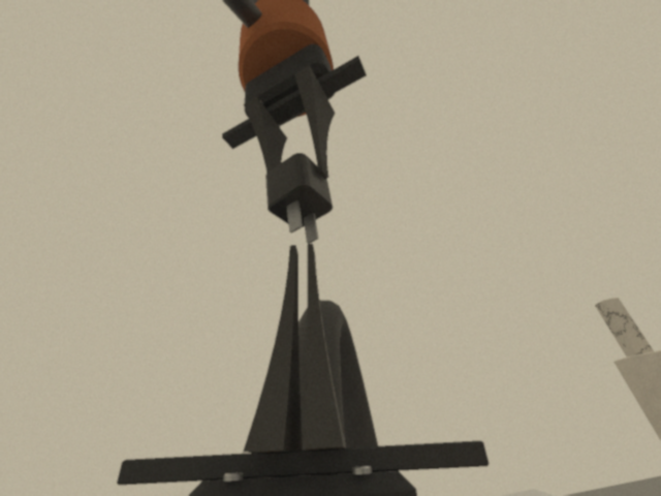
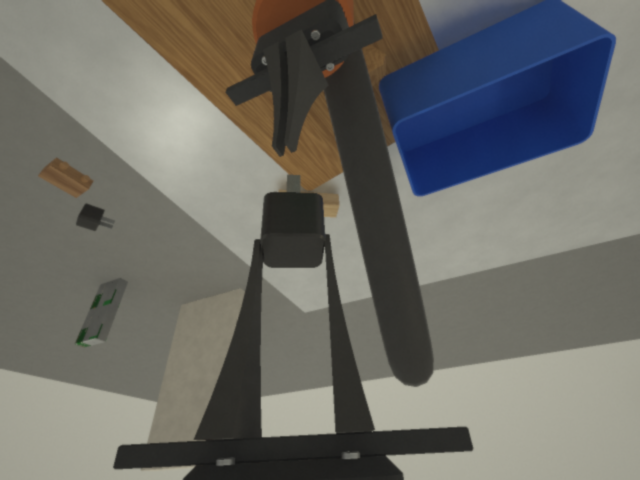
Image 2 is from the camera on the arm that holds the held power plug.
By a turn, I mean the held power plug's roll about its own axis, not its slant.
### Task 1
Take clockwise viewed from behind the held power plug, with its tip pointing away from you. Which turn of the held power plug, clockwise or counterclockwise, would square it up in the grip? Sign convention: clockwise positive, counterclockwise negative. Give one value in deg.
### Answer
-8
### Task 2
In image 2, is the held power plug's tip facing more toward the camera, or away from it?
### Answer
Away
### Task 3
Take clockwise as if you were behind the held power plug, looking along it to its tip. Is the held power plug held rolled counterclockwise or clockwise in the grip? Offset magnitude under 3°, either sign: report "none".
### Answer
Clockwise
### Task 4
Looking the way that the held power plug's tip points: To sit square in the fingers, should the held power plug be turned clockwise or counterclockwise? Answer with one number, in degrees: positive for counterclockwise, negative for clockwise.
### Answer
8
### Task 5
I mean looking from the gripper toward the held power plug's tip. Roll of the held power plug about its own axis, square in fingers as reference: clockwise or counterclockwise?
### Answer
Clockwise
